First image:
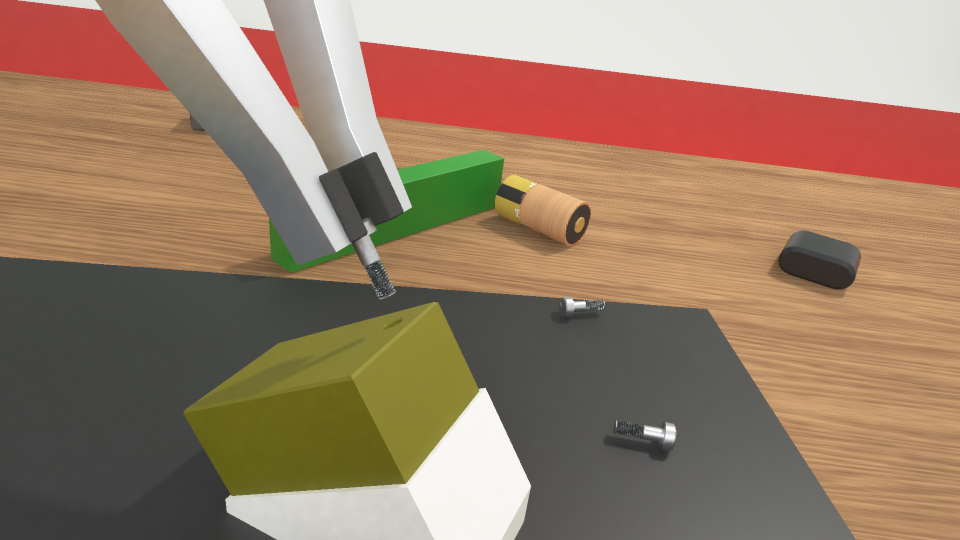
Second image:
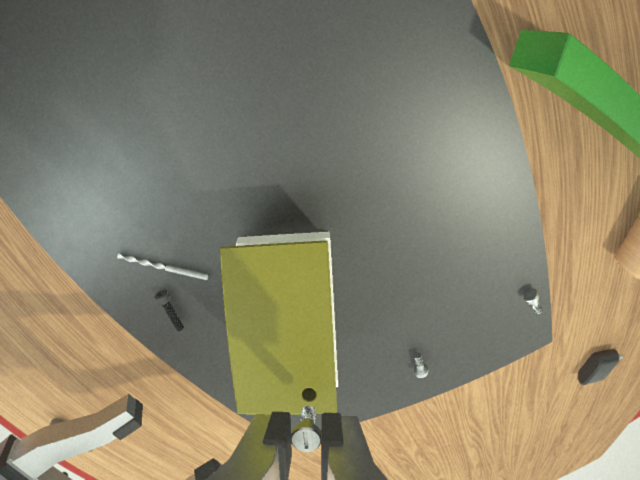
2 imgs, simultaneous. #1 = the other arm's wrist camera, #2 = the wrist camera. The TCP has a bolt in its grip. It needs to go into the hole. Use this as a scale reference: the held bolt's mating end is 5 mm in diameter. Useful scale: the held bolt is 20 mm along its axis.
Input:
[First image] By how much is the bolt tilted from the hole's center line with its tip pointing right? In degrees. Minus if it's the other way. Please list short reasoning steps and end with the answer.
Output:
Tip at (387, 295)
10 mm back along its center line: (370, 260)
If it were straight, that would be at (370, 260)
The difference has a component of 0.0 px left
At about 3.95 px/mm, that's 0.0 / 3.95 = 0.0 mm
Its tail end leans asin(0.0 / 10) = 0° that way
Answer: 0
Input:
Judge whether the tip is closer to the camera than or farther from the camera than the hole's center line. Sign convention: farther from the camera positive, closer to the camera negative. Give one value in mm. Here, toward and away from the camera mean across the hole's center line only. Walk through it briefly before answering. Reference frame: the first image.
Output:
The first image: tip at (387, 295), hole at (392, 323)
The second image: tip at (308, 410), hole at (309, 394)
Let g be the gap along the axis, d the offset away from the first image's camera, and s the offset to the right in the first image
s ≈ 2.1 mm
In the first image it looks 7.1 mm out along the axis: 0.97 g + 0.23 d = 7.1
In the second image it looks 5.9 mm out along the axis: 0.43 g - 0.7 d + 0.57 s = 5.9
Solving: g = 7.8 mm, d = -1.9 mm
Answer: -1.9
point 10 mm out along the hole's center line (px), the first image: (375, 290)
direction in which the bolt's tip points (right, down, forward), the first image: [0.40, 0.89, 0.21]
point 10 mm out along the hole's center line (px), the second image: (307, 406)
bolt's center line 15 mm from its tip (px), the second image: (306, 432)
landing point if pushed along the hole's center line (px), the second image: (309, 401)
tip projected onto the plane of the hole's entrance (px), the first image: (400, 321)
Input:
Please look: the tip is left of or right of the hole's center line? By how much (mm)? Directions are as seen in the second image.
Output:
0.5 mm right
